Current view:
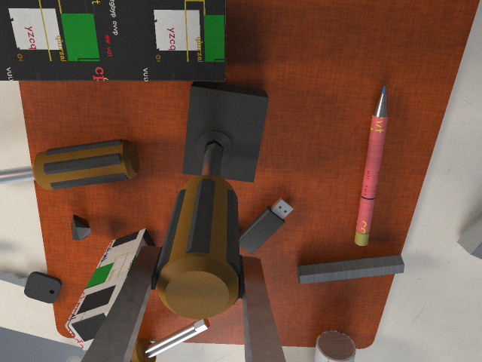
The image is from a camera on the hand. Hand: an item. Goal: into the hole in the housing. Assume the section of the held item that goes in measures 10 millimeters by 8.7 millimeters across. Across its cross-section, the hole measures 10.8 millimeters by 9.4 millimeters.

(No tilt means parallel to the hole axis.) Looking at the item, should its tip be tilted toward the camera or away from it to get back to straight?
away
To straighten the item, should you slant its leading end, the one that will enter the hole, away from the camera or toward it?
away
